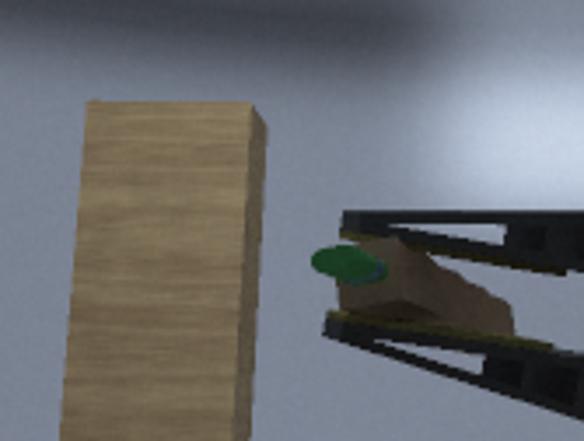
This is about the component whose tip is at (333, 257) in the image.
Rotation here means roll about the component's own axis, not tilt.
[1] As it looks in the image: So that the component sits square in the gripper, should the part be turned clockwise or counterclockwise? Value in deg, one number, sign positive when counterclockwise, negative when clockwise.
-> -19
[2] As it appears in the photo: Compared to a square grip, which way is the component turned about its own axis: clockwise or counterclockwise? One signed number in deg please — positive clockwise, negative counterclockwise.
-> -19
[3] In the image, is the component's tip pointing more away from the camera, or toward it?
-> Toward
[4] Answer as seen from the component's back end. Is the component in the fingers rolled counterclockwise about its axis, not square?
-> No
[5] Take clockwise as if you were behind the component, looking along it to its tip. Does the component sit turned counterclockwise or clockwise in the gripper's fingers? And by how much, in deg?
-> 19° clockwise
